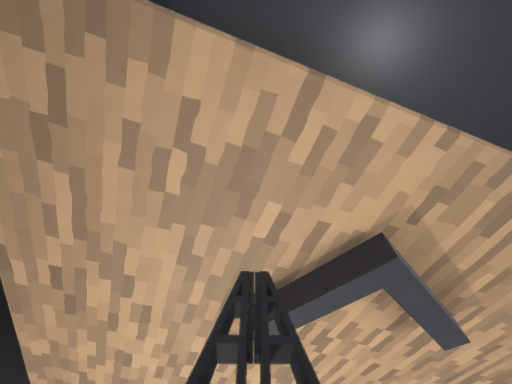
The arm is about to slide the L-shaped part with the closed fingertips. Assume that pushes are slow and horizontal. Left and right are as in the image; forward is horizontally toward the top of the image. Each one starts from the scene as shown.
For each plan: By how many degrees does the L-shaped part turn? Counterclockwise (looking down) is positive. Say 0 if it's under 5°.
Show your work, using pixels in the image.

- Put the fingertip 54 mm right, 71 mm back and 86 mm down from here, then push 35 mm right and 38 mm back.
Center of mass: (365, 298)
Path: (318, 250) to (350, 280)
The line of the push goes through the center of mass.
That leaves almost no lever to turn it.
Answer: 0

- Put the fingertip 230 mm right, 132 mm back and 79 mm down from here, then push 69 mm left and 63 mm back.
Center of mass: (365, 298)
Path: (493, 302) to (401, 337)
Looking along the push, its line passes 88 mm left of the center of mass.
Pushing on the left turns it clockwise.
Answer: -27

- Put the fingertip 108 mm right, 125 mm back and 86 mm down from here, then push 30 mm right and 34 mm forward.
Center of mass: (365, 298)
Path: (366, 291) to (408, 268)
Looking along the push, its line passes 1 mm right of the center of mass.
That leaves almost no lever to turn it.
Answer: 0

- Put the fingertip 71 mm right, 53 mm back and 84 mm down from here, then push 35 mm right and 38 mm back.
Center of mass: (365, 298)
Path: (342, 237) to (373, 269)
Looking along the push, its line passes 24 mm left of the center of mass.
Pushing on the left turns it clockwise.
Answer: -15

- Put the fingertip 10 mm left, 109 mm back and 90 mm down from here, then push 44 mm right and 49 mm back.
Center of mass: (365, 298)
Path: (245, 276) to (287, 308)
Looking along the push, its line passes 74 mm right of the center of mass.
Pushing on the right turns it counterclockwise.
Answer: 17

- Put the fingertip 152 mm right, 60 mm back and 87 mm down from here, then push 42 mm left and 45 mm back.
Center of mass: (365, 298)
Path: (436, 241) to (373, 276)
Looking along the push, its line passes 12 mm right of the center of mass.
Pushing on the right turns it counterclockwise.
Answer: 15

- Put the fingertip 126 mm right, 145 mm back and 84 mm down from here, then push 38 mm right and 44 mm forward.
Center of mass: (365, 298)
Path: (380, 306) to (434, 277)
Looking along the push, its line passes 27 mm right of the center of mass.
Pushing on the right turns it counterclockwise.
Answer: 18

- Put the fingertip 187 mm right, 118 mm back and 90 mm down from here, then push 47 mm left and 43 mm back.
Center of mass: (365, 298)
Path: (448, 283) to (387, 309)
Looking along the push, its line passes 49 mm left of the center of mass.
Pushing on the left turns it clockwise.
Answer: -25
